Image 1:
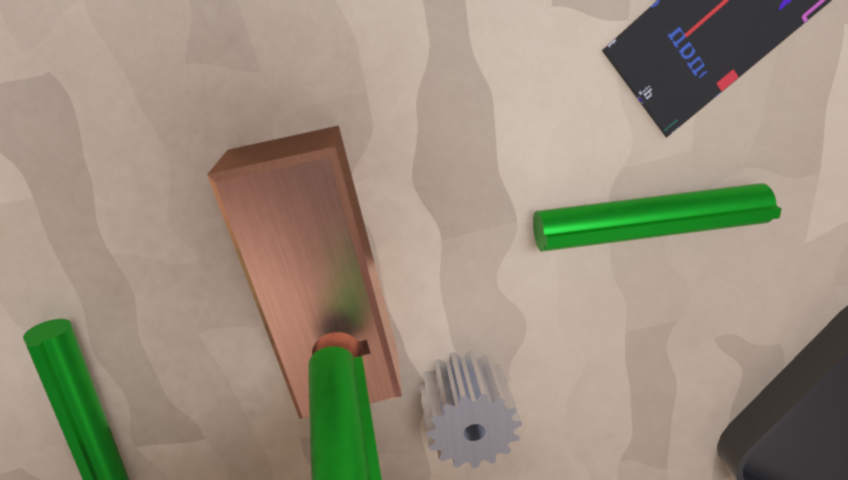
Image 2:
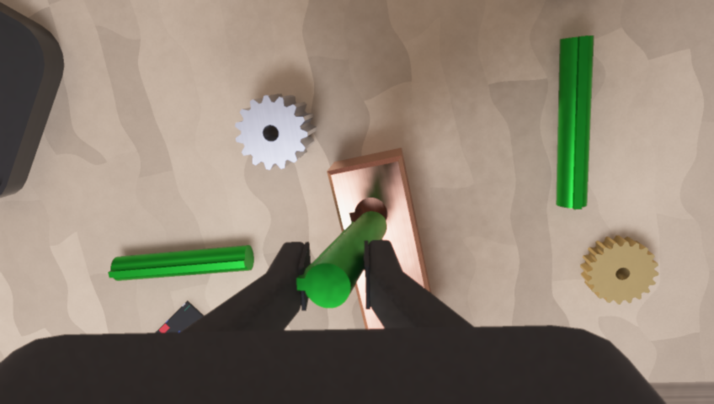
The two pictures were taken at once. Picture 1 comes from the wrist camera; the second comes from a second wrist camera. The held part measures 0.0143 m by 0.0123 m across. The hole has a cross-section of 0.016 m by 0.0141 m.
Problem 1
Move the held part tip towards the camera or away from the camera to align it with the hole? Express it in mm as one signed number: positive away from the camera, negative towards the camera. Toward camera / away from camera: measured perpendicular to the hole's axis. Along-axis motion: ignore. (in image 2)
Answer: -2.3

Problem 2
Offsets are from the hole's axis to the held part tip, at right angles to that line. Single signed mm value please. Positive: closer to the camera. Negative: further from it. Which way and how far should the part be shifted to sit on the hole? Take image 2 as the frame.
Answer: 2.3

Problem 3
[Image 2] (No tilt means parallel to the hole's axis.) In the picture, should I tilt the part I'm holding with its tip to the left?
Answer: Yes

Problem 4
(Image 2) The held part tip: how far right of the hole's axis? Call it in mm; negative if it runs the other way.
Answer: 1.6

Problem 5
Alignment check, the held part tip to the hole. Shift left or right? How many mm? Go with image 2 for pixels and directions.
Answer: Left, 1.6 mm

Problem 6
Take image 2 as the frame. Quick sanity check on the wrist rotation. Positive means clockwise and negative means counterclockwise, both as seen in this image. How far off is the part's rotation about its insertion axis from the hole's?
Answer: 11°

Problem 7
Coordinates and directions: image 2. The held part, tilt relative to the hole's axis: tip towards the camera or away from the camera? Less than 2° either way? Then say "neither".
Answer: Away

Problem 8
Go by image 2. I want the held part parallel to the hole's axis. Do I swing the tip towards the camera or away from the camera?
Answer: Towards

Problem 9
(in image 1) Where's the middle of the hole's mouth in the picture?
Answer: x=337, y=353

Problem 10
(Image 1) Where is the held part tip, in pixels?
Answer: x=331, y=364

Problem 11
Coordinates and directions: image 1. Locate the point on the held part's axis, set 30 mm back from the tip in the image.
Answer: x=339, y=458

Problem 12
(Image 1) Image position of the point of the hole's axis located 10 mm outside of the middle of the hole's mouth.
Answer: x=335, y=376

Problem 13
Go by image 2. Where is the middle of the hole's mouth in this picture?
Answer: x=370, y=214

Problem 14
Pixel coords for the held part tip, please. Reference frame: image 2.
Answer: x=372, y=226

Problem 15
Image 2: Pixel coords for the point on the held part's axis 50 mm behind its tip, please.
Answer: x=343, y=264

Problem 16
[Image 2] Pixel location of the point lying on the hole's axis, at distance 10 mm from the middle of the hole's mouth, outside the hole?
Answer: x=369, y=221

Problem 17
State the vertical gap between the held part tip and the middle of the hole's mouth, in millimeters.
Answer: 8.5 mm

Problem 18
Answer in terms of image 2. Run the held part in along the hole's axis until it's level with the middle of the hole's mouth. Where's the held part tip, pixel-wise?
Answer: x=373, y=220

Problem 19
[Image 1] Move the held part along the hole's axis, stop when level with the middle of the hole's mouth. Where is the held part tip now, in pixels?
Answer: x=333, y=345
